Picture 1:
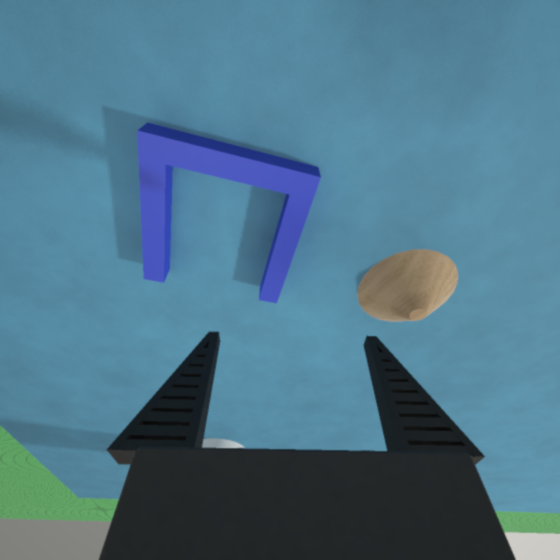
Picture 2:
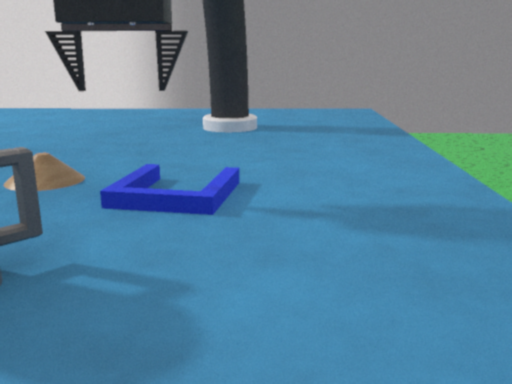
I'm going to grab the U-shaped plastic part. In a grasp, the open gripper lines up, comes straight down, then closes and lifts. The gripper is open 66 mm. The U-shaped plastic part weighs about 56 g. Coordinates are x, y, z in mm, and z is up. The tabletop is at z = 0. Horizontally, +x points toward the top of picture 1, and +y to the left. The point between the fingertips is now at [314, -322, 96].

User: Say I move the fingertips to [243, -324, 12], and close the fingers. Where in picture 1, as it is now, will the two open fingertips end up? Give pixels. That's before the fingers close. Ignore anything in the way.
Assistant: [249, 310] and [330, 313]

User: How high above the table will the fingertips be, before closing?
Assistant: 12 mm

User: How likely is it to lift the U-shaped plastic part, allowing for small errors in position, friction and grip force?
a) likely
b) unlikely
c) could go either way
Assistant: b

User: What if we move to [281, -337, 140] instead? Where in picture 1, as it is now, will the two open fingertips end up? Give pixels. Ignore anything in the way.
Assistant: [249, 472] and [408, 474]

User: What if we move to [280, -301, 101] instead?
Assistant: [186, 387] and [315, 390]

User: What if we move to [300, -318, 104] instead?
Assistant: [213, 368] and [355, 372]

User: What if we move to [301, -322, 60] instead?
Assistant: [233, 301] and [348, 304]
